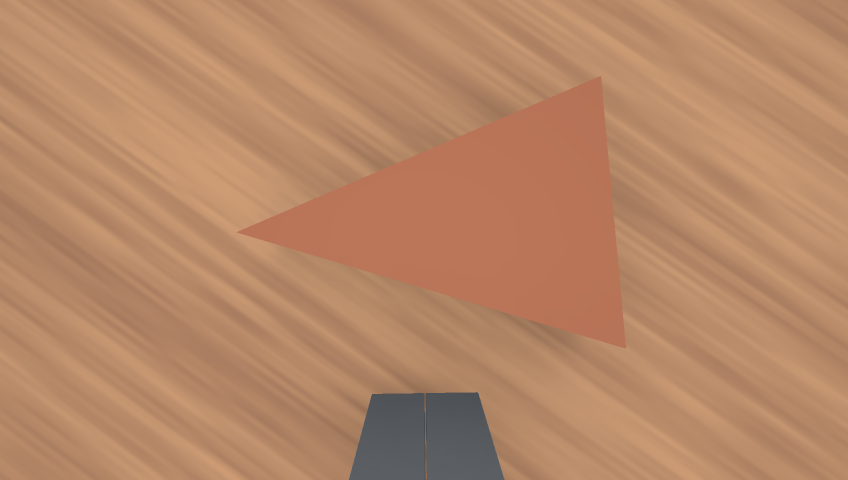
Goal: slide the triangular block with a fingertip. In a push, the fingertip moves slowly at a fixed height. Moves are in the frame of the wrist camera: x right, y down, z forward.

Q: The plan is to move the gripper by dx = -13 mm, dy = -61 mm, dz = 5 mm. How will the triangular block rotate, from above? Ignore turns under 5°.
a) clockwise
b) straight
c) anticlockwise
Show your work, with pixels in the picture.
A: The push goes from (425, 425) to (361, 112).
In the picture, it goes mostly up.
The center of mass is at (480, 224). Projected to the push's height, it's at (476, 228).
The push's line passes left of the center of mass.
Pushing up, left of the center of mass, turns it clockwise.
Answer: a

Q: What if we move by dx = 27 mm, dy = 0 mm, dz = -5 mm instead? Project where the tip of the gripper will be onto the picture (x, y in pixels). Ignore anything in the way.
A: (575, 434)
